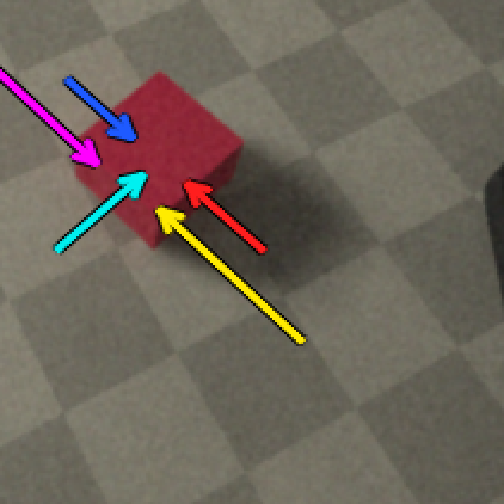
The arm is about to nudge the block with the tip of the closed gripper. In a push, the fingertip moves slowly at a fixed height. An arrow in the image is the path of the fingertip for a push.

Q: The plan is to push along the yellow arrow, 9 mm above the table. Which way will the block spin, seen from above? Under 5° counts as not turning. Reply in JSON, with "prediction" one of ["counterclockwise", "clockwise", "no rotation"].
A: {"prediction": "clockwise"}
